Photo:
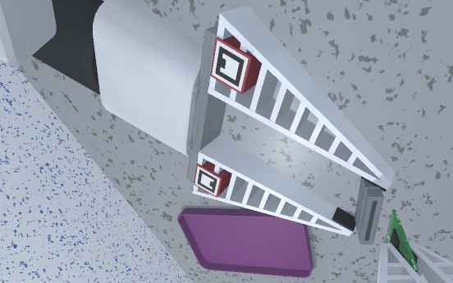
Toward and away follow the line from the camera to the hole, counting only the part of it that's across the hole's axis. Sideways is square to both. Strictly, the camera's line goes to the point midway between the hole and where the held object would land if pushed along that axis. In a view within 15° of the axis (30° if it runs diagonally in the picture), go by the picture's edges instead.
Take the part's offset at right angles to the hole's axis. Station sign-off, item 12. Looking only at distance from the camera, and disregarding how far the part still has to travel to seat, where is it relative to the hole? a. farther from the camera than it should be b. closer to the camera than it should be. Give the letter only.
a
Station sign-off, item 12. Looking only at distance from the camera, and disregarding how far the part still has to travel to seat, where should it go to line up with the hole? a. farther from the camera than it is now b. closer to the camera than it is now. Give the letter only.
b
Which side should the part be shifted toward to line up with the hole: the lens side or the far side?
the lens side
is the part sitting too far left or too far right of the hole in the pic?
too far right
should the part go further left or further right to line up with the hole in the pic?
further left
